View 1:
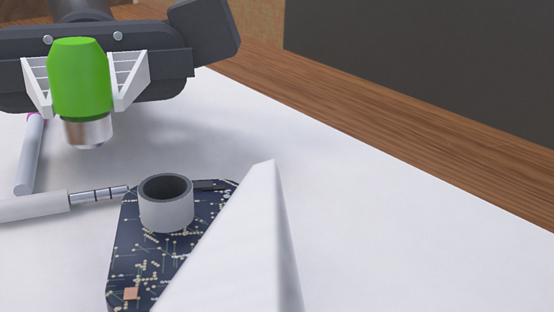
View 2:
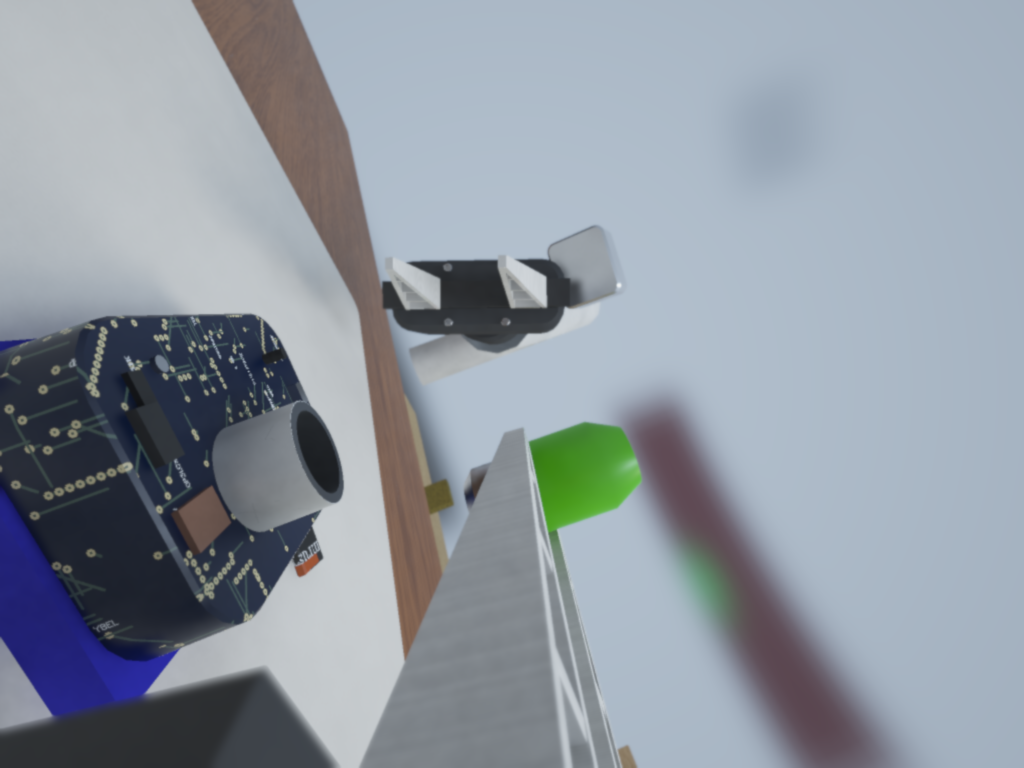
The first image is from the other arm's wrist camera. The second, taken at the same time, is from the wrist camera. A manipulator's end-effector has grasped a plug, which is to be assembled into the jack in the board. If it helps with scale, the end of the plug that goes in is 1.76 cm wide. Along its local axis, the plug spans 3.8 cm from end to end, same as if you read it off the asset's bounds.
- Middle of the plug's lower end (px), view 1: (89, 142)
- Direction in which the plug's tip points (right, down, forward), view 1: [-0.03, 0.91, 0.41]
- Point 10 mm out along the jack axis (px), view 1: (163, 166)
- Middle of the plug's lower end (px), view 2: (472, 508)
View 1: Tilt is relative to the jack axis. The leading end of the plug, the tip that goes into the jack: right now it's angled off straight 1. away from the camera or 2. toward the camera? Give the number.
2
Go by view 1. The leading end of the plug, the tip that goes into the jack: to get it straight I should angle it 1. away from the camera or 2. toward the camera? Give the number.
1
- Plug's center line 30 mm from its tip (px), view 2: (595, 465)
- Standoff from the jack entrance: 24.6 mm
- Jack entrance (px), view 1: (165, 187)
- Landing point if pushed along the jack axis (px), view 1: (98, 196)
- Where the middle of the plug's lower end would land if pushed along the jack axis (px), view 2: (371, 548)
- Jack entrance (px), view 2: (319, 451)
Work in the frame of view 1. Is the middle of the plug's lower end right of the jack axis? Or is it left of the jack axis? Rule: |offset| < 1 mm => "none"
Left
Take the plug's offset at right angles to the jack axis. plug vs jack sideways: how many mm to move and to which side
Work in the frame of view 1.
26.5 mm, right
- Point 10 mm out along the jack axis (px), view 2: (365, 434)
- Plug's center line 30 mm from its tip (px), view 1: (78, 64)
